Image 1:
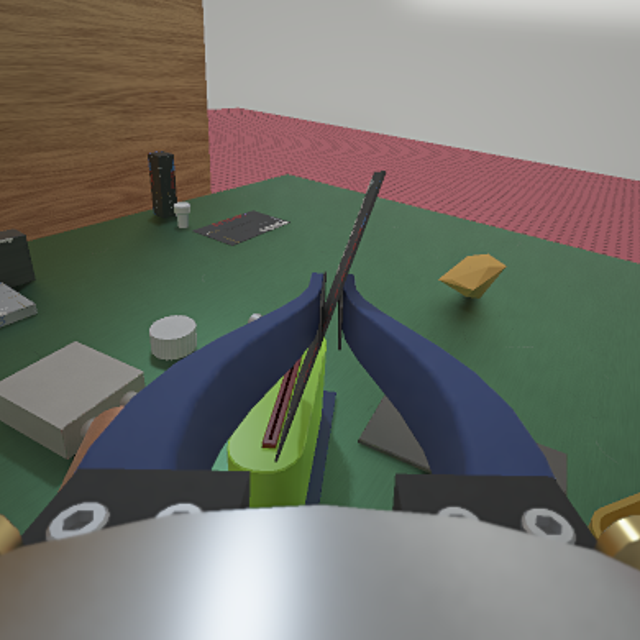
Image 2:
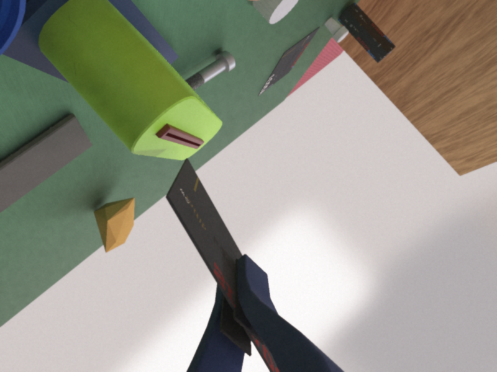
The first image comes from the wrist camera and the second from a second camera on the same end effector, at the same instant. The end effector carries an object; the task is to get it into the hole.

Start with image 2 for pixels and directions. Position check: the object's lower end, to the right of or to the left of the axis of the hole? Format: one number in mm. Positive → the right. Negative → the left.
-9.5
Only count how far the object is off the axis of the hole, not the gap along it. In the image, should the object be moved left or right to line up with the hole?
Right
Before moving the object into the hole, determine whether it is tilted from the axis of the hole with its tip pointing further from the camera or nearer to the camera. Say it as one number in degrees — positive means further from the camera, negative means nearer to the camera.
-17
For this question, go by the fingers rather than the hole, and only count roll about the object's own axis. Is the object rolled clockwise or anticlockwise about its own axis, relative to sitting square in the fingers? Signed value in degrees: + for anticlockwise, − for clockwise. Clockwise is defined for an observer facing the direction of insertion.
-2
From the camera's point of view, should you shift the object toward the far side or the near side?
The far side
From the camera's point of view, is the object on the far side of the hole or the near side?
The near side
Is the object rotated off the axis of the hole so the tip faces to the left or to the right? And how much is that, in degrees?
12° right
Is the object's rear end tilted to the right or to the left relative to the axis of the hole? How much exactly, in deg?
12° left
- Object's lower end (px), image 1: (289, 411)
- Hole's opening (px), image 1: (286, 386)
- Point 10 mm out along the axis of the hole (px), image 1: (287, 366)
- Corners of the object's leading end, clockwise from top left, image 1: (297, 377), (299, 377), (277, 459), (274, 458)
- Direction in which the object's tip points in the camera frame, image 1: [-0.35, 0.93, 0.14]
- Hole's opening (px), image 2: (186, 140)
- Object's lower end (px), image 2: (178, 173)
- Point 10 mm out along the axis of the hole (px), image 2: (203, 160)
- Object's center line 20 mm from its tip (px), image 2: (208, 224)
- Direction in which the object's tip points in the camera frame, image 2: [-0.46, -0.86, -0.24]
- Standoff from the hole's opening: 11.2 mm
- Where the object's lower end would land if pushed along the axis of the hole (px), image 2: (155, 147)
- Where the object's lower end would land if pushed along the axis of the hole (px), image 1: (288, 436)
